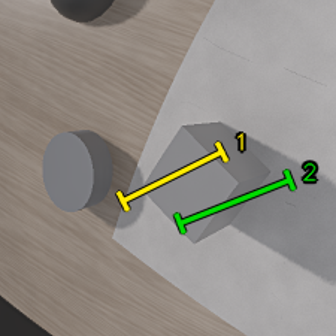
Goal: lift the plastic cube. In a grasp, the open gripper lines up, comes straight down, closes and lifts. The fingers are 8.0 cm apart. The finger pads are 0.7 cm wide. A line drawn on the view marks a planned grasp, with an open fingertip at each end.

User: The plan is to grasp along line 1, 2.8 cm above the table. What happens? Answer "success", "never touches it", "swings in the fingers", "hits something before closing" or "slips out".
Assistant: hits something before closing
